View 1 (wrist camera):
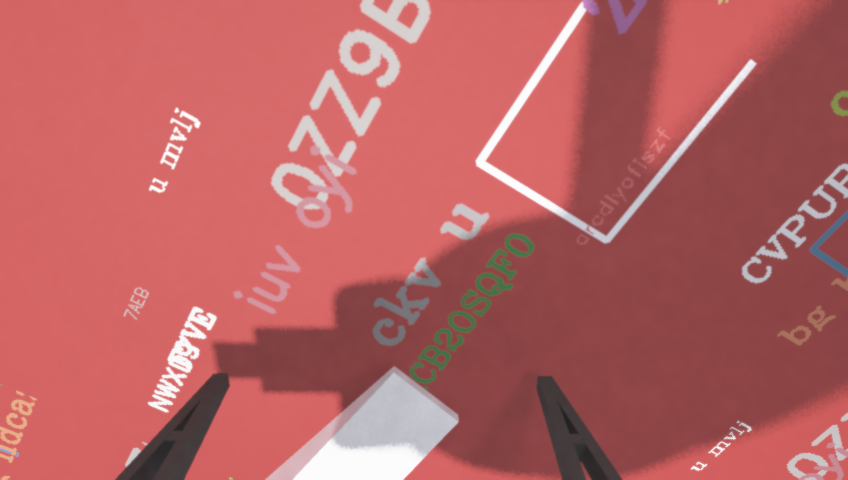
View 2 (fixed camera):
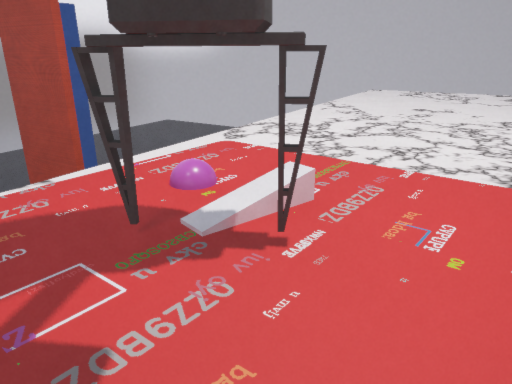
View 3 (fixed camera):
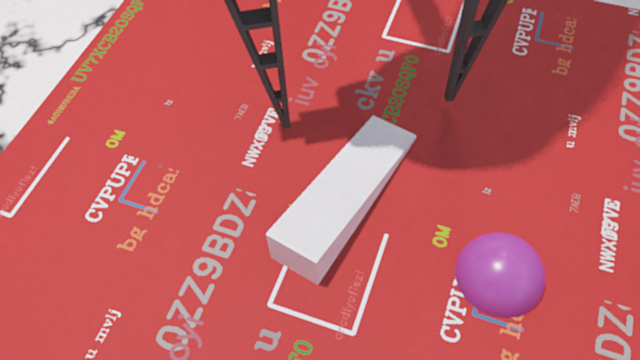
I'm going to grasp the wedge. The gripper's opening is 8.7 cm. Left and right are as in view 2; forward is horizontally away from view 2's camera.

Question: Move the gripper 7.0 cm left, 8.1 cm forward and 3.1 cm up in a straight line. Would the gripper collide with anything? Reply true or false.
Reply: false
